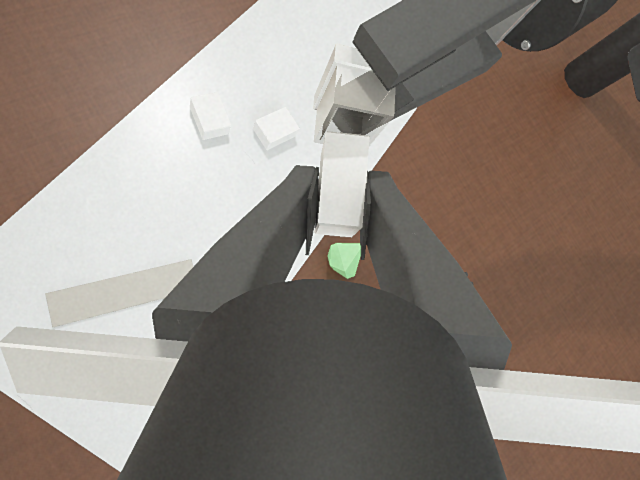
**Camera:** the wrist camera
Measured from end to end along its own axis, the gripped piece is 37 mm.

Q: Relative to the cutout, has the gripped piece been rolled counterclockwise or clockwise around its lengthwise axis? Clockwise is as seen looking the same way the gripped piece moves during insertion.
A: Counterclockwise
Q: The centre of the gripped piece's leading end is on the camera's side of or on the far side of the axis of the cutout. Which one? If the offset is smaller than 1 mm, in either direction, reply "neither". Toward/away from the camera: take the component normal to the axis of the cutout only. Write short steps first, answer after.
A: Leading end at [343, 144], cutout at [350, 130]
Gap along the axis ≈ 1.6 mm
Pushed straight in, it lands at [343, 140]
Its miss has a component of 10.8 px away from the camera
Scale that way ≈ 1.16 px/mm
Offset = 10.8 / 1.16 = 9.3 mm
Final answer: Far side
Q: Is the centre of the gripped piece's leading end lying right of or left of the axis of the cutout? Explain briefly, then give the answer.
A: Leading end at [343, 144], cutout at [350, 130]
Gap along the axis ≈ 1.6 mm
Pushed straight in, it lands at [343, 140]
Its miss has a component of 5.9 px left
Scale that way ≈ 2.44 px/mm
Offset = 5.9 / 2.44 = 2.4 mm
Final answer: Left
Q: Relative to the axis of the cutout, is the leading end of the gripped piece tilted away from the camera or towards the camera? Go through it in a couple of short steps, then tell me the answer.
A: Leading end at [343, 144]
30 mm back along its center line: [338, 214]
If it were straight, that would be at [338, 212]
The difference has a component of 2.5 px away from the camera
At about 0.74 px/mm, that's 2.5 / 0.74 = 3.4 mm
Its rear end leans asin(3.4 / 30) = 7° that way, so its leading end points towards the camera
Final answer: Towards
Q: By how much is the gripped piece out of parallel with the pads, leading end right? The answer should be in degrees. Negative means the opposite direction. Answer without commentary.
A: 0
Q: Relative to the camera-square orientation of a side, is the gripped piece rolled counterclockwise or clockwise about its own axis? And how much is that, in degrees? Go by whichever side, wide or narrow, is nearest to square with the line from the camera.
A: 5 deg clockwise
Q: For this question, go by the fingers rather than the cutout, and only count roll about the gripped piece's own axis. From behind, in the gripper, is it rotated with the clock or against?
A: with
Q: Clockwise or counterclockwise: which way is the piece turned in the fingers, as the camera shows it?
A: clockwise
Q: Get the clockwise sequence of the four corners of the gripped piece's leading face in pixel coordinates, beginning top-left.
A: [327, 131], [367, 135], [357, 155], [322, 151]
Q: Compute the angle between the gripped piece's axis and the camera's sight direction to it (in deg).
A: 70
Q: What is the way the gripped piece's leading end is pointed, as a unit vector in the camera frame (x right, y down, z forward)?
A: [0.08, -0.99, 0.12]
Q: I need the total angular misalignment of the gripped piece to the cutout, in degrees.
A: 7
